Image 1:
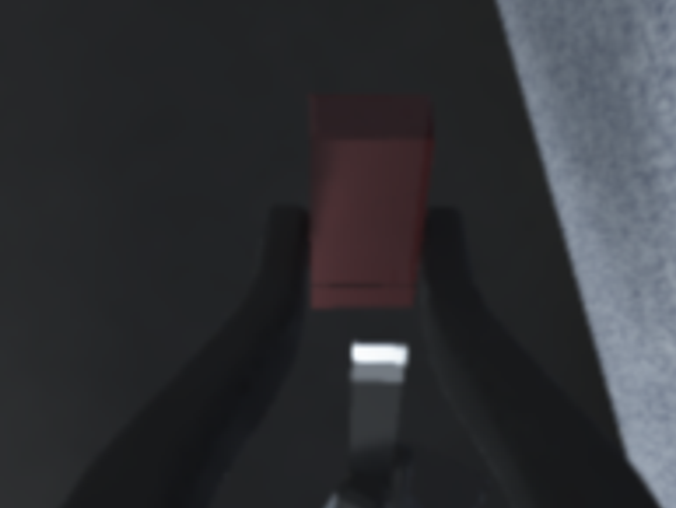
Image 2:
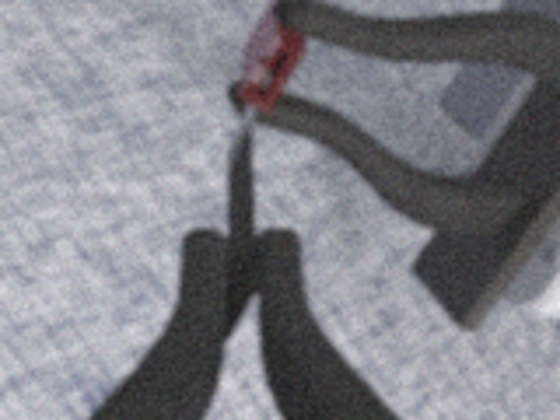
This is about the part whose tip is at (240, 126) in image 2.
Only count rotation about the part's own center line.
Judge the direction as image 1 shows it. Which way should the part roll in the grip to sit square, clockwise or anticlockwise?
clockwise
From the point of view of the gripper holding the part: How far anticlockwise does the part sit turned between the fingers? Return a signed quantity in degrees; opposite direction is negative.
-27
